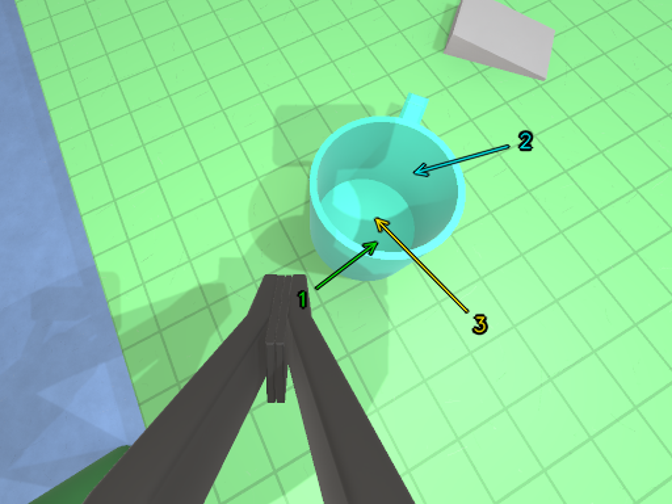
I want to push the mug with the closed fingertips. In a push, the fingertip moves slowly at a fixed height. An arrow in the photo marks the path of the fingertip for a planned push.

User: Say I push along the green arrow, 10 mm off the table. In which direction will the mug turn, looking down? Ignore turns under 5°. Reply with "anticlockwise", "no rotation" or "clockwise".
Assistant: anticlockwise
